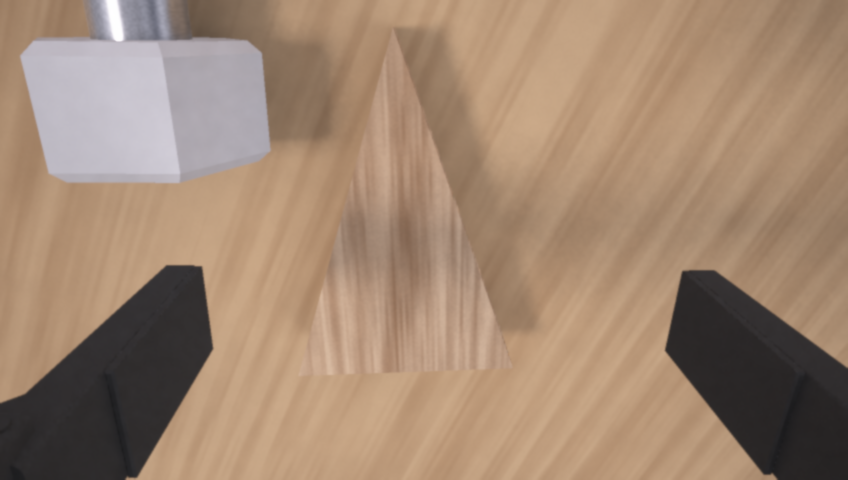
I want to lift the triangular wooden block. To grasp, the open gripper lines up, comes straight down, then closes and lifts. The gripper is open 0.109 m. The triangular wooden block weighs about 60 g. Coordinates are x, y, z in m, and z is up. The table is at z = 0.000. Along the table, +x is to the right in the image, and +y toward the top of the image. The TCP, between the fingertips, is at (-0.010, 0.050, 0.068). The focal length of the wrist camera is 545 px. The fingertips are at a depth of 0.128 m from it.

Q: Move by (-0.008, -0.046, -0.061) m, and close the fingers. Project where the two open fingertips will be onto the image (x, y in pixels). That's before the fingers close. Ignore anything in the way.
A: (260, 338) and (556, 339)

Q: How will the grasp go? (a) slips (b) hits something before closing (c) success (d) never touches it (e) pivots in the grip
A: c

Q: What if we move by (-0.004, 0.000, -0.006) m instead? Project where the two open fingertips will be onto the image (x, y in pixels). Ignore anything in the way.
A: (199, 294) and (644, 298)

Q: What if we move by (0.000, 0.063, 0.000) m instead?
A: (159, 15) and (726, 30)

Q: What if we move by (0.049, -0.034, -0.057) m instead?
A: (417, 313) and (719, 315)
